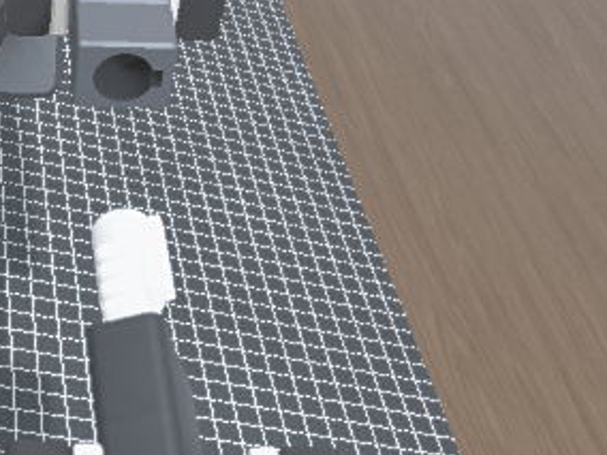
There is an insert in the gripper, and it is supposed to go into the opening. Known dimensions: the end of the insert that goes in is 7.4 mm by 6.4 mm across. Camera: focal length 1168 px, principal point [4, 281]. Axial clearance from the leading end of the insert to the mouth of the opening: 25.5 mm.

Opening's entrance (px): [123, 78]
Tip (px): [121, 229]
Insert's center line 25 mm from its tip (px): [149, 428]
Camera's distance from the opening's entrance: 14.2 cm
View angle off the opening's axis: 39°
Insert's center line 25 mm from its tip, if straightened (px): [136, 427]
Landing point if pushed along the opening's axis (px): [110, 76]
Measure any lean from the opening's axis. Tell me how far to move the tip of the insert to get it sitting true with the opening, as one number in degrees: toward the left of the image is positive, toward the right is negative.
-3°
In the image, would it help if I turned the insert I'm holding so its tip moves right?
Yes
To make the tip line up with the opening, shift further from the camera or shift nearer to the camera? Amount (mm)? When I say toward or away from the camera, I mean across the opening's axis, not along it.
Further, 0.4 mm
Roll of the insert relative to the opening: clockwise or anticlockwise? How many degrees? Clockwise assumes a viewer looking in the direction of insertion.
Anticlockwise, 21°
